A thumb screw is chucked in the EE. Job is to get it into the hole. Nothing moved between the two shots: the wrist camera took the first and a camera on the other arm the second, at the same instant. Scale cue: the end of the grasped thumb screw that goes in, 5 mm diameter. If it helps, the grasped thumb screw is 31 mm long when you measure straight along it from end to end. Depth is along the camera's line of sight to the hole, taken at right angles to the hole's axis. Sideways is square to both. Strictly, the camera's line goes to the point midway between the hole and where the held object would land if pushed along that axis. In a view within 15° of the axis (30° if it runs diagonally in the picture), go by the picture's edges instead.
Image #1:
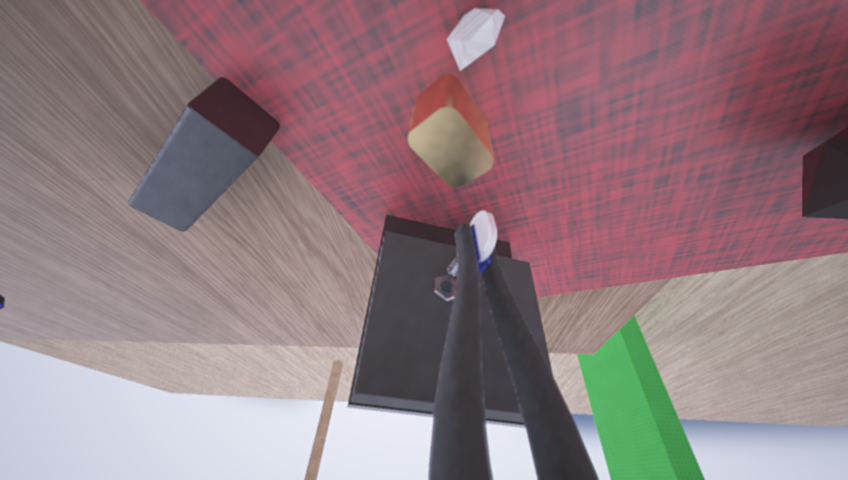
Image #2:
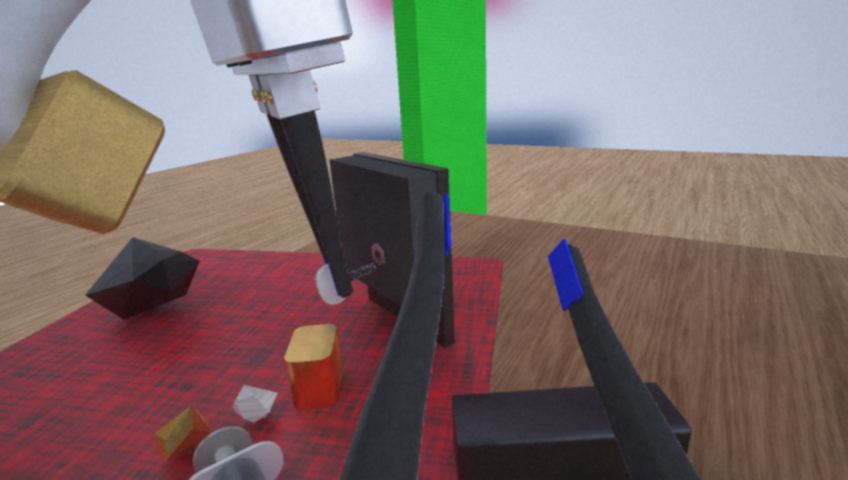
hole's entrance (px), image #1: (447, 286)
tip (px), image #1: (452, 271)
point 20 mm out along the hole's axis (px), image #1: (463, 261)
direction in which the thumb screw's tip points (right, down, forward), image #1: [-0.42, 0.67, 0.61]
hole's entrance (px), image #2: (377, 254)
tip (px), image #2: (374, 266)
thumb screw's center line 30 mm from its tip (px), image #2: (320, 289)
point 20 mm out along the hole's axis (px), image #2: (344, 265)
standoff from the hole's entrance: 2.0 mm
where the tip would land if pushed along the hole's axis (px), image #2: (377, 265)
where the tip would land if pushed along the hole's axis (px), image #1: (450, 273)
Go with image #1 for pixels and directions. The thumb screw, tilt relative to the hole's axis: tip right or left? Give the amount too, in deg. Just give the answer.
left, 4°
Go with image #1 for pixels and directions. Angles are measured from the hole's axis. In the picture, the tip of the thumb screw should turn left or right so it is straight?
right
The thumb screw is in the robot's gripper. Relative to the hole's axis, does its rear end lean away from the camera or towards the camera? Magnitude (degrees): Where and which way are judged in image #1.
away, 12°
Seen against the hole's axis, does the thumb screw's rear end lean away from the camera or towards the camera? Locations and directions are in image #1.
away
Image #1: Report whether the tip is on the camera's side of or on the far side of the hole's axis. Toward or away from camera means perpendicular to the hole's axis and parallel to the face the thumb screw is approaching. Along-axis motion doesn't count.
far side
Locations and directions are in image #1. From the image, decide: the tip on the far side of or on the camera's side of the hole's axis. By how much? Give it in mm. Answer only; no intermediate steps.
far side, 6.7 mm
